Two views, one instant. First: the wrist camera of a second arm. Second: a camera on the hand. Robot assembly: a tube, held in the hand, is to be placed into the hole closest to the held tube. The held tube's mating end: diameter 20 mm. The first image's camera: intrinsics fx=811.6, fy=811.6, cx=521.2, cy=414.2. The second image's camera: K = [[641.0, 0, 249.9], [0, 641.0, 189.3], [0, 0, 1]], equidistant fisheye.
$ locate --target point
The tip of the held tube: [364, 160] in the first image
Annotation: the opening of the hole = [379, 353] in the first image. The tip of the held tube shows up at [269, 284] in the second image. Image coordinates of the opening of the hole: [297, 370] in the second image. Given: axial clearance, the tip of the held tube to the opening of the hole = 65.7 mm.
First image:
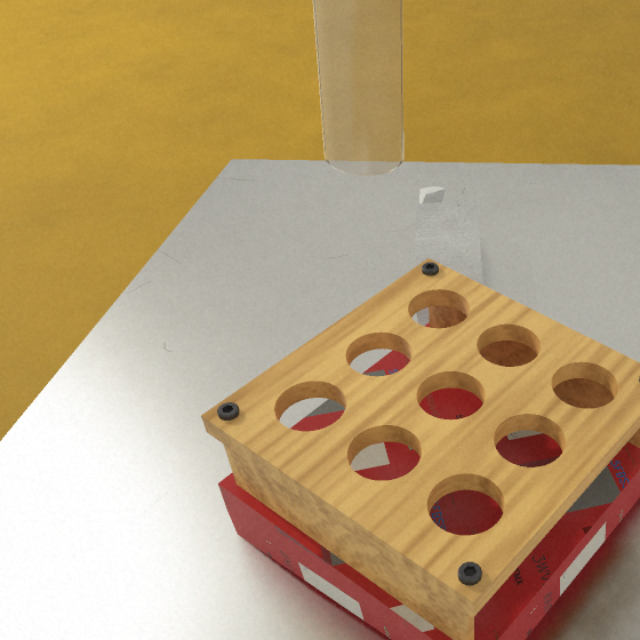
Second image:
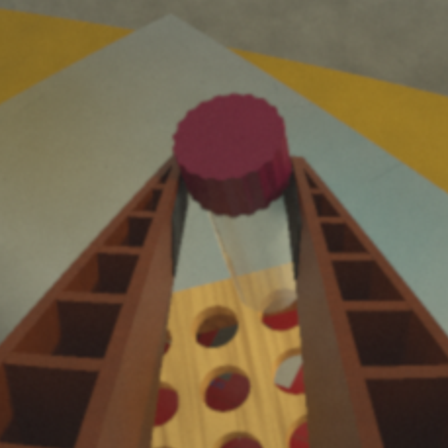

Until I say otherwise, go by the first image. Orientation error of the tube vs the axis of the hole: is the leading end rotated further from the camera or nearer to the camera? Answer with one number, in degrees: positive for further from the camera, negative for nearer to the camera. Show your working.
If it were straight, the tube would be seen about 61° from end-on
It's seen about 66° from end-on
Its tail end leans 66 - 61 = 5° further from the camera, so its leading end points nearer to the camera
So: -5
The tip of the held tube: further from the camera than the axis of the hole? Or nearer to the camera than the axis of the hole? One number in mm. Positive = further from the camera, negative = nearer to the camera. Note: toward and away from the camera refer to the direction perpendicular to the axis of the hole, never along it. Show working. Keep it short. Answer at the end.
The first image: leading end at [364, 160], hole at [379, 353]
The second image: leading end at [269, 284], hole at [297, 370]
Let g be the gap along the axis, d the offset away from the first image's camera, and s the offset to the right in the first image
s ≈ 1.4 mm
In the first image it looks 49.6 mm out along the axis: 0.75 g + 0.67 d = 49.6
In the second image it looks 27.6 mm out along the axis: 0.44 g - 0.65 d - 0.61 s = 27.6
Solving: g = 65.6 mm, d = 0.6 mm
So: 0.6
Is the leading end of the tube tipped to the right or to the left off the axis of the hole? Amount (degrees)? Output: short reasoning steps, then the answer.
Leading end at [364, 160]
30 mm back along its center line: [359, 36]
If it were straight, that would be at [352, 40]
The difference has a component of 7.0 px to the right
At about 4.38 px/mm, that's 7.0 / 4.38 = 1.6 mm
Its tail end leans asin(1.6 / 30) = 3° that way, so its leading end points to the left
So: left, 3°
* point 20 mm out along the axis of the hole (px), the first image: [373, 303]
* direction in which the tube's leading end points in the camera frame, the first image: [-0.09, 0.75, 0.65]
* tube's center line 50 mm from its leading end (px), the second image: [242, 186]
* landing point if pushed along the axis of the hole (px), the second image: [297, 374]
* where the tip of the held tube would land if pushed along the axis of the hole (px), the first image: [383, 351]
